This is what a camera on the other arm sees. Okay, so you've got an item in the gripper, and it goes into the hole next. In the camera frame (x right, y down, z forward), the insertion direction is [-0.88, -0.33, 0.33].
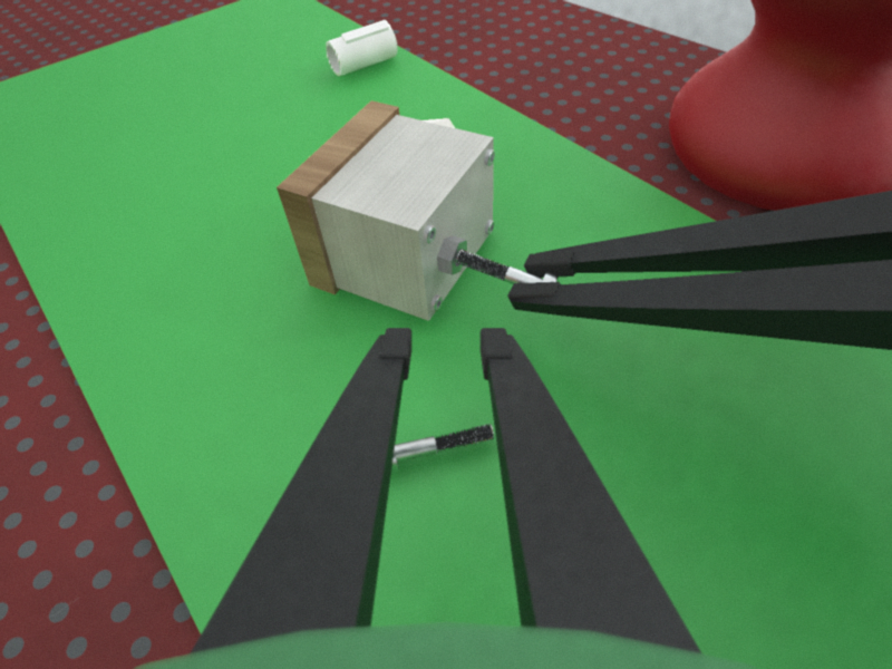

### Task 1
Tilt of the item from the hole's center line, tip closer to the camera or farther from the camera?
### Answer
Closer

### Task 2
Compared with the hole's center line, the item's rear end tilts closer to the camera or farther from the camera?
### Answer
Farther

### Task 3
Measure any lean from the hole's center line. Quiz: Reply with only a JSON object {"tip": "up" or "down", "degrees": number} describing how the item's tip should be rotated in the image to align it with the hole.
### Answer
{"tip": "down", "degrees": 3}

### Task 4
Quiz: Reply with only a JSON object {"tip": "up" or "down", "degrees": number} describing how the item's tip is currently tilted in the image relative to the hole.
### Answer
{"tip": "up", "degrees": 3}

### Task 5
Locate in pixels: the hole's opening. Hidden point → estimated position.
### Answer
(459,257)

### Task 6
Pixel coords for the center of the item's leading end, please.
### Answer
(459,256)

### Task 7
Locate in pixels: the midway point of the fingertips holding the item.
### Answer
(521,280)

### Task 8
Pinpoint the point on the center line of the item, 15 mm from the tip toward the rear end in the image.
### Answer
(496,270)

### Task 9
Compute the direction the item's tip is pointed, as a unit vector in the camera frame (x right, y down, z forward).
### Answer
[-0.90, -0.36, 0.22]

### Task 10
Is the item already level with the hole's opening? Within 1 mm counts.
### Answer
Yes

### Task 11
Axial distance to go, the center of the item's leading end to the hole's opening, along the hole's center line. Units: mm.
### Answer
0.8 mm

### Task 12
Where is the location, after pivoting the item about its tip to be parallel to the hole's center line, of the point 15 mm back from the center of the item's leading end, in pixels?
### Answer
(495,267)
